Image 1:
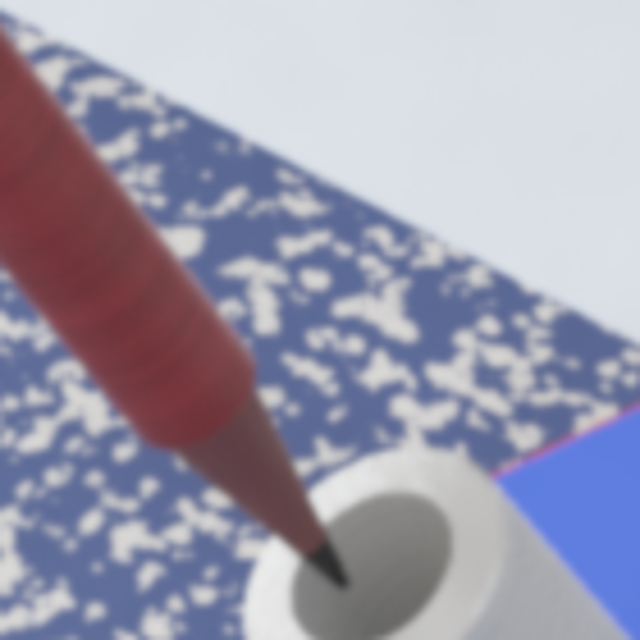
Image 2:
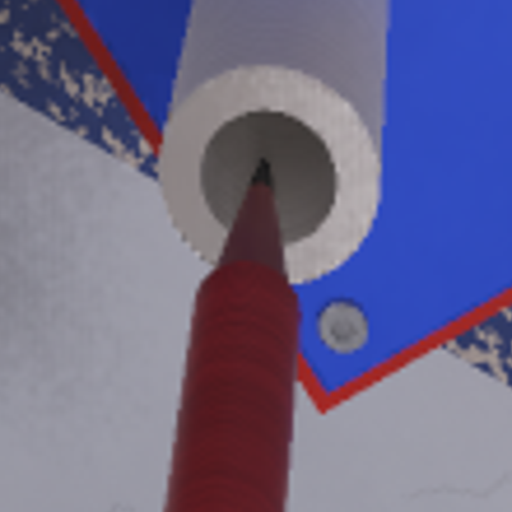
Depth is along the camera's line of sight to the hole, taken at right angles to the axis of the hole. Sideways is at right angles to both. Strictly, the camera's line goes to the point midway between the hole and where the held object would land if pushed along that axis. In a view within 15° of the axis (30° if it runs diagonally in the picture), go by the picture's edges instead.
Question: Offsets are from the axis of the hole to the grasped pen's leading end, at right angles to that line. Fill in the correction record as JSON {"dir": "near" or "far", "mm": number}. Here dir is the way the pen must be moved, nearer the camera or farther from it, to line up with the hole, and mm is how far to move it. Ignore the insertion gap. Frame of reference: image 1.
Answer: {"dir": "far", "mm": 1.4}
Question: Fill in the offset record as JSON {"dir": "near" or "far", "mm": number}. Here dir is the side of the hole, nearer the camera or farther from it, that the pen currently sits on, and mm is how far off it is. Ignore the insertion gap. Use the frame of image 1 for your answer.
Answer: {"dir": "near", "mm": 1.4}
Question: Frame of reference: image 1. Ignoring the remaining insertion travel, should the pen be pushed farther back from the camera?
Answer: Yes.
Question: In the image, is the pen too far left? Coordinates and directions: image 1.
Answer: Yes
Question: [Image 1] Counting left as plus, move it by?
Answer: -1.8 mm
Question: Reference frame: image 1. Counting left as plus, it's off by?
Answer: 1.8 mm
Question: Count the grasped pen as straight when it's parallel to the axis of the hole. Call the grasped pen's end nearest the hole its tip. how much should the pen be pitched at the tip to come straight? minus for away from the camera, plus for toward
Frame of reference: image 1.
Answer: -3°
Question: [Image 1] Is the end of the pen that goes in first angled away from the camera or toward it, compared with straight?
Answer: toward
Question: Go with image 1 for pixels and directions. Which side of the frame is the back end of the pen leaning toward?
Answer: Right
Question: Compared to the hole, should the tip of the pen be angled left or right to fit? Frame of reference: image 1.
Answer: Right.
